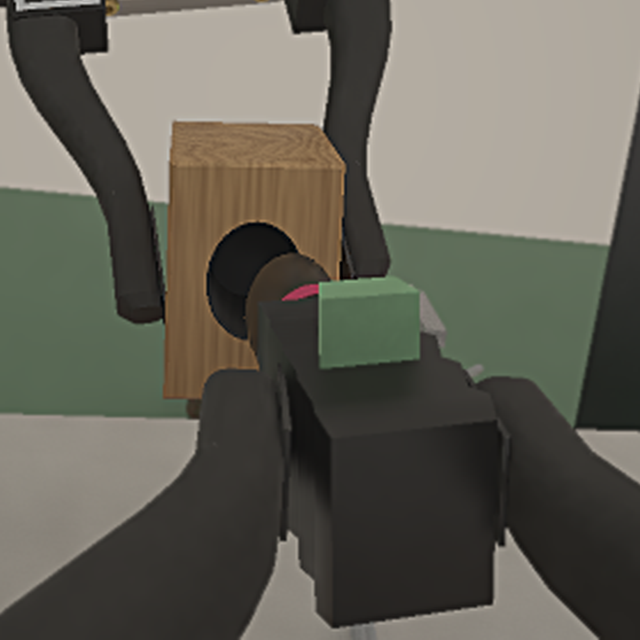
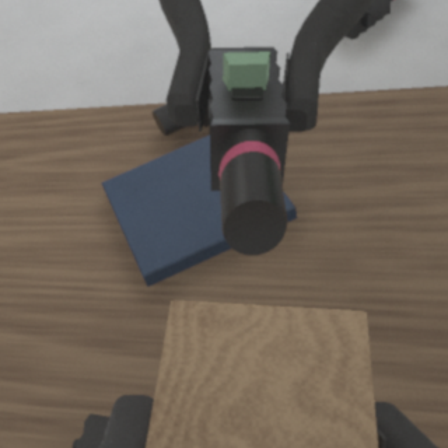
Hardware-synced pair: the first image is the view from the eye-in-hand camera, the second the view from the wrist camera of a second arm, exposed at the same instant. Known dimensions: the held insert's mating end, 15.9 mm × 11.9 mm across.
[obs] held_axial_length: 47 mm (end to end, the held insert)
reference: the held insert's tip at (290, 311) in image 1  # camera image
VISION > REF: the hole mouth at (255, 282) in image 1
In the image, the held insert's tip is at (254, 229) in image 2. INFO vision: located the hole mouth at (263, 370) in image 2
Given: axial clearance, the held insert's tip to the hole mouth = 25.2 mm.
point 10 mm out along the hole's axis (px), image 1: (259, 306)
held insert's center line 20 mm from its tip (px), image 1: (330, 380)
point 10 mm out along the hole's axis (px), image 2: (265, 316)
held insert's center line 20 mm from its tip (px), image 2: (248, 155)
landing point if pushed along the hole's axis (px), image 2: (246, 352)
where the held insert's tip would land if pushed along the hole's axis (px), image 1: (273, 250)
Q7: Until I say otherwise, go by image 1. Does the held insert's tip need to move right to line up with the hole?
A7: no
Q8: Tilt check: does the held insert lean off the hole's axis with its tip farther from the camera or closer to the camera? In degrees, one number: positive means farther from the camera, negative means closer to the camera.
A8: -1.6
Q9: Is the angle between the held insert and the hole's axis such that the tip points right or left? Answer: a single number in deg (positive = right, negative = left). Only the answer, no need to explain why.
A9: -6.6
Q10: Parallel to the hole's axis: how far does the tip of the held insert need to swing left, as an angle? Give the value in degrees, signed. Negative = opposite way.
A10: -6.6
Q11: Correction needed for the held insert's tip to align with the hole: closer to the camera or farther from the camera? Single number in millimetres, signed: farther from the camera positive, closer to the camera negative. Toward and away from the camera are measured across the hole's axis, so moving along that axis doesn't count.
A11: 4.2
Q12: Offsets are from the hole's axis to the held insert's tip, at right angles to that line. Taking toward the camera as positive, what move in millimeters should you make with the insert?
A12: -4.2 mm
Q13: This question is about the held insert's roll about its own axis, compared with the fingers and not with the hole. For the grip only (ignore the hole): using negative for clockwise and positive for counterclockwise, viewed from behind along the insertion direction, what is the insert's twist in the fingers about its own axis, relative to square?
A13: 3.1°
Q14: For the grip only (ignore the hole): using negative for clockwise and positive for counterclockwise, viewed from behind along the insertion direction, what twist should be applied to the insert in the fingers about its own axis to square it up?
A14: -3.1°
